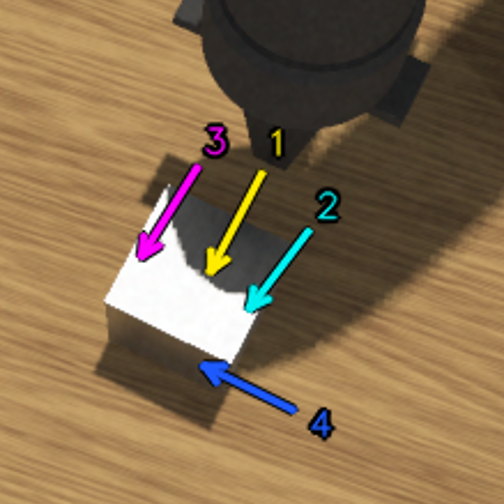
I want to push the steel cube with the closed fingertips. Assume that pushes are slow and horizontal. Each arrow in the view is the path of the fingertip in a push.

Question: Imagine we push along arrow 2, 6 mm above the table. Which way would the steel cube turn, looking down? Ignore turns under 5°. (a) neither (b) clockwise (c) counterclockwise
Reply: b
